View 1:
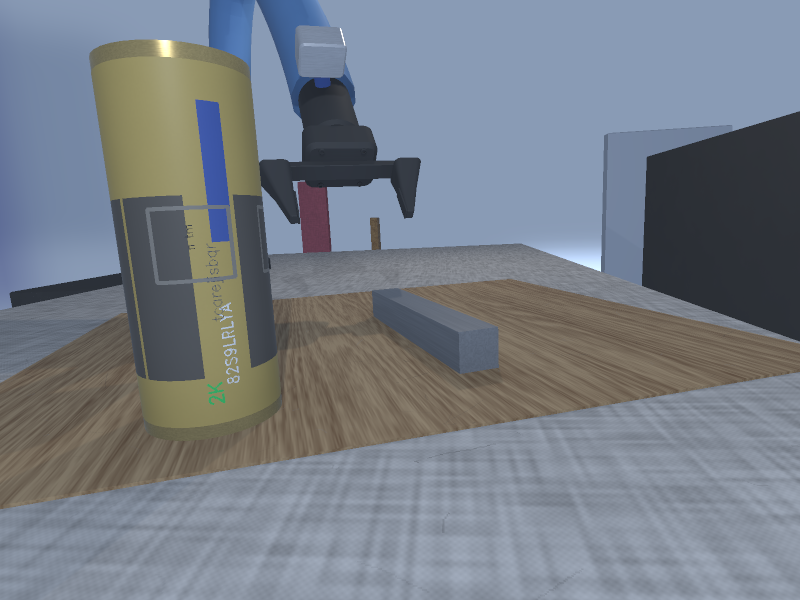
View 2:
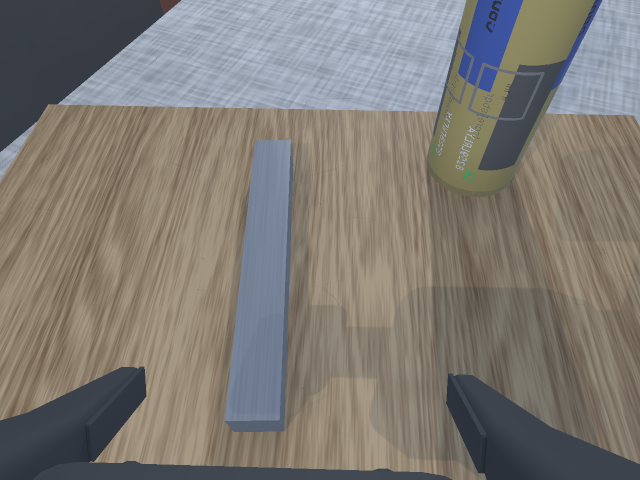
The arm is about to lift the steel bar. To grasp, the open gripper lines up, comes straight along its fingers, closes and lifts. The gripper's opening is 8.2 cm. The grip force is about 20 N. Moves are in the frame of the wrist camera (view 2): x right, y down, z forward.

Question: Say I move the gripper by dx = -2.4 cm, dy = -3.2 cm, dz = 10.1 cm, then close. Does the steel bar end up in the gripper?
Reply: Yes.
